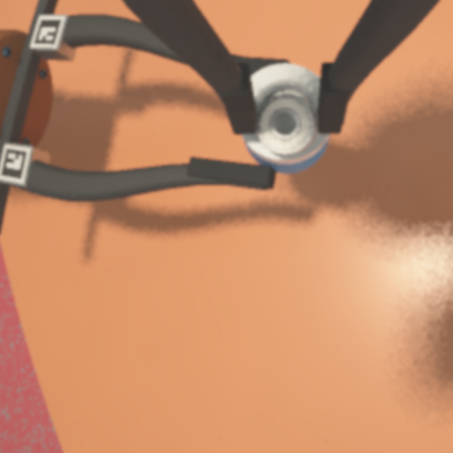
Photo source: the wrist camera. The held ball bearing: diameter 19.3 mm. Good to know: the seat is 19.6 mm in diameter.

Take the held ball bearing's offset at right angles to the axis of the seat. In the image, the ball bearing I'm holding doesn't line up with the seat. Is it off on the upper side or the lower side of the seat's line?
lower

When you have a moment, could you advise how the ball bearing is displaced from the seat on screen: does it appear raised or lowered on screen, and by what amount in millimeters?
Lowered, 5.4 mm

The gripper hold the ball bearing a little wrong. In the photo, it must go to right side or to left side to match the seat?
Left side

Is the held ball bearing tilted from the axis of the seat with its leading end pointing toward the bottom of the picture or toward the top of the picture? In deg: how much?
Up, 11°
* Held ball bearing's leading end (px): x=290, y=124
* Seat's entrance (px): x=284, y=110
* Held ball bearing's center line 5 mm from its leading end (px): x=286, y=124
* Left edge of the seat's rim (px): x=255, y=110
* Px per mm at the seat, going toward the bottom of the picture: 2.9
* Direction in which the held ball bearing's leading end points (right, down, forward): [0.22, 0.02, 0.98]
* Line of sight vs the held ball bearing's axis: 13°

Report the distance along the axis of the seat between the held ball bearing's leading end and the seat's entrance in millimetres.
Hard to tell when looking along the axis: probably 0 to 15 mm. A look from the side would help.
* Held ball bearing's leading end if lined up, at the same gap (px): x=284, y=108
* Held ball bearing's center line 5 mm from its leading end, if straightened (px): x=289, y=121
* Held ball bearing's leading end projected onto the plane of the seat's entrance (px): x=290, y=126
